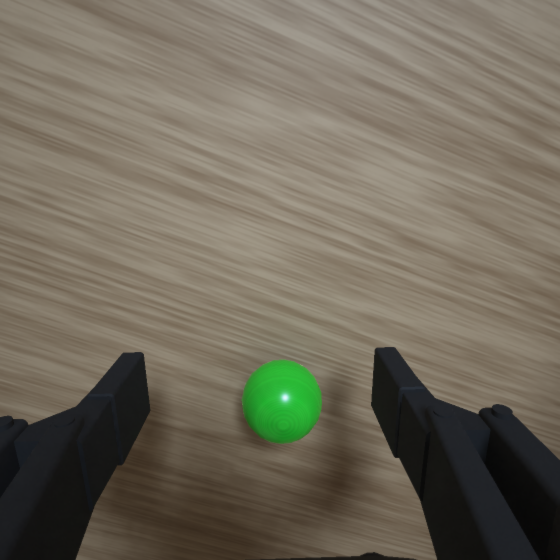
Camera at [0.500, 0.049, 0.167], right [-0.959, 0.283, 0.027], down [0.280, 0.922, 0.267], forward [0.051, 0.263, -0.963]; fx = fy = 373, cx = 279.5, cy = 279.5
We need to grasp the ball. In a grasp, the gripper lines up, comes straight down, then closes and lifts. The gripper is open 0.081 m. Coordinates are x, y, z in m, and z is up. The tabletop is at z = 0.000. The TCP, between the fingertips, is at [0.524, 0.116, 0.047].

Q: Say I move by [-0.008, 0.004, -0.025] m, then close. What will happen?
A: A finger catches its edge, and pushes it aside.
